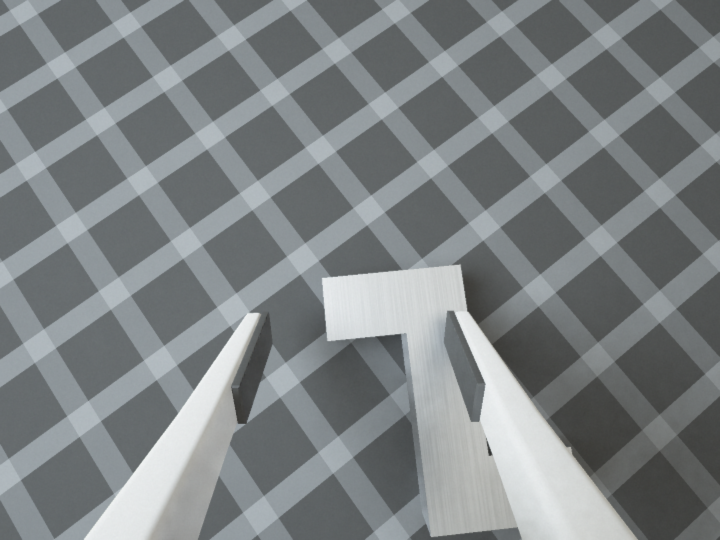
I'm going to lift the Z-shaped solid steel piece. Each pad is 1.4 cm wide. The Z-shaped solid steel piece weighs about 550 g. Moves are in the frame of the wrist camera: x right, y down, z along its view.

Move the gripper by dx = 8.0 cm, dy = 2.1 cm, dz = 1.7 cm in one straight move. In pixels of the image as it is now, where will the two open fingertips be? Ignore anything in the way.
[480, 373] and [634, 372]

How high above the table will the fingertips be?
0.7 cm

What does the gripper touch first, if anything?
The Z-shaped solid steel piece
